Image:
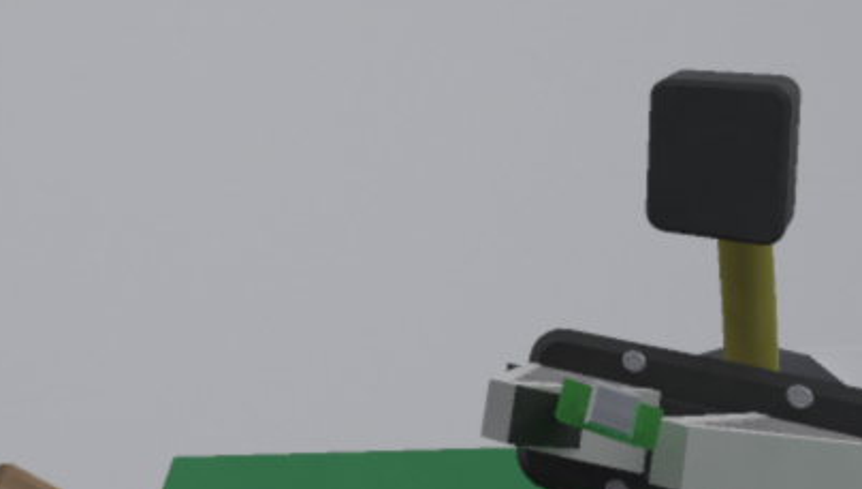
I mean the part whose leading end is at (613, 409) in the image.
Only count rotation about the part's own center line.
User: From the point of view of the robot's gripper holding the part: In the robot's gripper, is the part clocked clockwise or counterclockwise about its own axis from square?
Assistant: Counterclockwise
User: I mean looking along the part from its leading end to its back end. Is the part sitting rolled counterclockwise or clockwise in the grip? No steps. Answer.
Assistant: Clockwise
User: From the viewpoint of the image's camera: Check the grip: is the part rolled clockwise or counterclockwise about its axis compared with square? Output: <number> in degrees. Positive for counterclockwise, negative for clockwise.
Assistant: -5
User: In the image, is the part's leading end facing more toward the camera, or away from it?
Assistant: Toward
